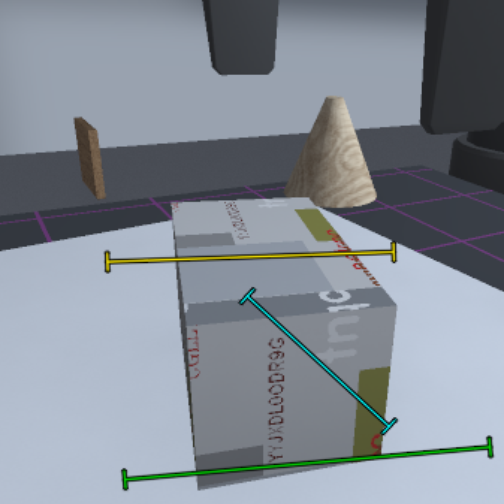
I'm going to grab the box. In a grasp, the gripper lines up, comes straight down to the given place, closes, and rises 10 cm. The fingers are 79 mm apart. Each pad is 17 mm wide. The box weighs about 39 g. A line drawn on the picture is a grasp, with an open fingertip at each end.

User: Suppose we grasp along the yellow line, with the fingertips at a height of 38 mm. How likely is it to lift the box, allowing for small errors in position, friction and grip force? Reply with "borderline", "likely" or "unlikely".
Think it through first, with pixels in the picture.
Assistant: Open fingertips: (107, 261) and (393, 251)
Way in: clear.
The fingers overlap it by 5 mm from their tips.
Width at the pads: 45 mm
Once gripped, the pads press on it about 5° from head-on.
Weight: about 39 g
Center of mass: (263, 315), 4 mm horizontally from the middle of where it's gripped
The pads can hold that.
Answer: likely
